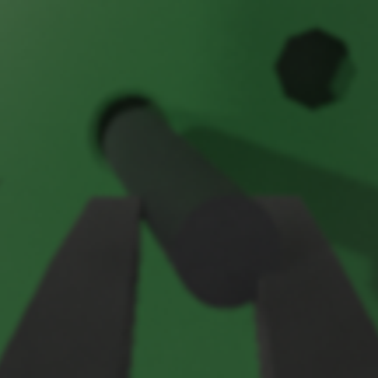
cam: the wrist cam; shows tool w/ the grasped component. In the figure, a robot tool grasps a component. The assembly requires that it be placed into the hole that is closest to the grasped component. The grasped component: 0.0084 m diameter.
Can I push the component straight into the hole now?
No. Tilt the component's tail end 8.9 degrees left, pivoting on its tip. Move the component 1.2 mm left. Then guide it straight in.

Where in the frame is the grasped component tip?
[138, 144]

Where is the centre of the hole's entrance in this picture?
[132, 134]

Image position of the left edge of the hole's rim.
[94, 134]

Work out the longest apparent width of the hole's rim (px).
78 px

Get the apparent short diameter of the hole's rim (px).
75 px

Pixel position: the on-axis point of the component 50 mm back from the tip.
[206, 226]

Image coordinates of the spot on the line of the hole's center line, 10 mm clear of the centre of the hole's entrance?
[128, 144]

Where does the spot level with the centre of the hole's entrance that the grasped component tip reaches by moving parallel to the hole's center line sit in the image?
[141, 132]
